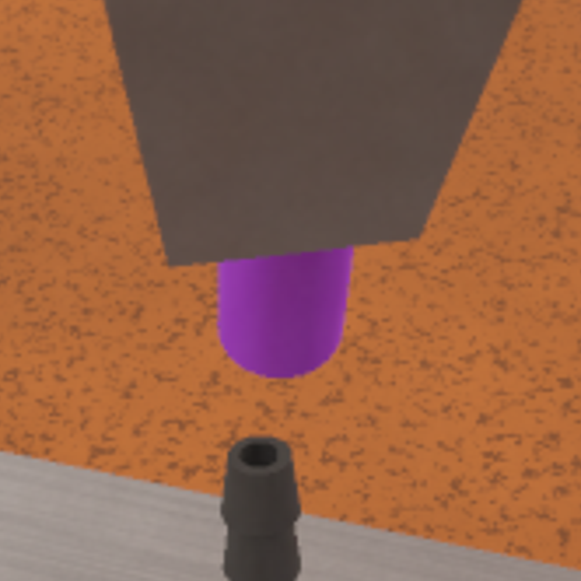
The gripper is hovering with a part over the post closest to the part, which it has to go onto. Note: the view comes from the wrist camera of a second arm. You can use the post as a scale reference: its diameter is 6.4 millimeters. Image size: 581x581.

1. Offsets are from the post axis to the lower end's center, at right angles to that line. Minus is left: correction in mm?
-1.7 mm

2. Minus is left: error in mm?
1.7 mm

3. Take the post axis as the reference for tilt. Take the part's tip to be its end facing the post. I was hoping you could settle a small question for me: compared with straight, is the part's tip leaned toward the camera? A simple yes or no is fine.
No

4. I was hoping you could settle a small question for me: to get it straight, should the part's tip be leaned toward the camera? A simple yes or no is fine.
Yes

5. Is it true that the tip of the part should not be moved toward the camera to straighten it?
No
